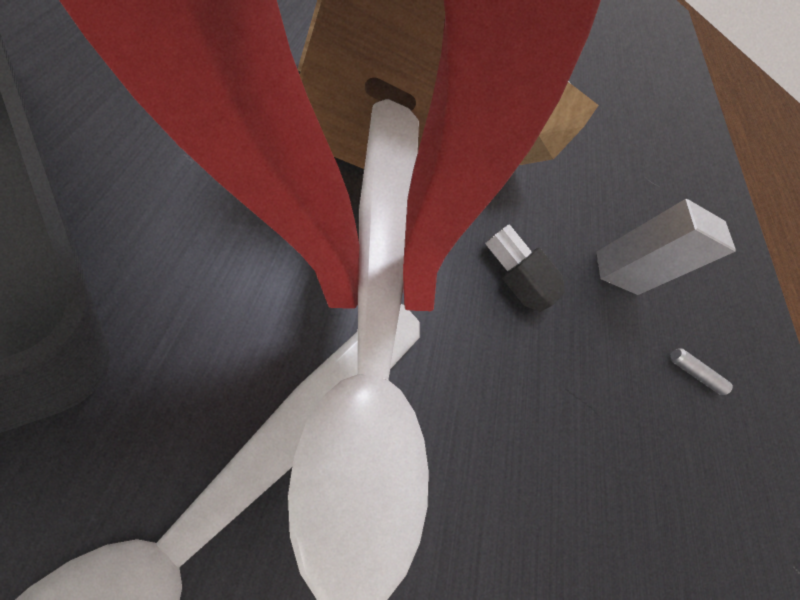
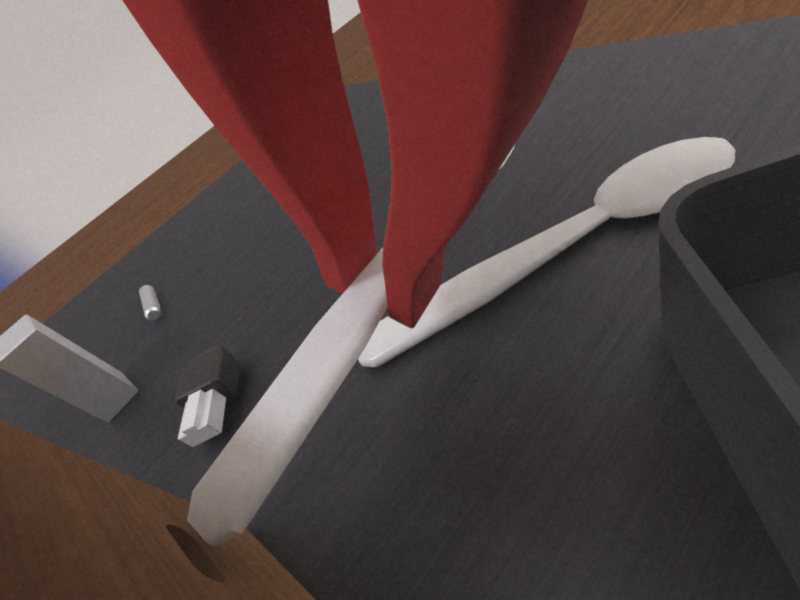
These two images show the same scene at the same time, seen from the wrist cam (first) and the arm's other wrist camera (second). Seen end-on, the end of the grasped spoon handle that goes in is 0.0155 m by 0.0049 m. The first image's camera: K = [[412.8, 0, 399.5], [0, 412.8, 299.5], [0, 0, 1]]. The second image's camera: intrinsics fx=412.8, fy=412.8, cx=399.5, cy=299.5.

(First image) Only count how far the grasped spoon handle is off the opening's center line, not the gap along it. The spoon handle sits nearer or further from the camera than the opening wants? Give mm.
Further, 2.4 mm.
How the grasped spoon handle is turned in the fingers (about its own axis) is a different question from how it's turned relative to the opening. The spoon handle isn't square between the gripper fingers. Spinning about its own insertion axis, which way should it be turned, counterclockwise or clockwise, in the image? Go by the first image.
counterclockwise
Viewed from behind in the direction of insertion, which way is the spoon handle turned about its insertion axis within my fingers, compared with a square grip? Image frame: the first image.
Clockwise
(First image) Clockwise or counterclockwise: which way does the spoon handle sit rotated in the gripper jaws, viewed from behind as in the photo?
Clockwise
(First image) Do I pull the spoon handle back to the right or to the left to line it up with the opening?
left
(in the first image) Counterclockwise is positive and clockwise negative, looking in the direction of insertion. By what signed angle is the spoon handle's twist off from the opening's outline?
+2°
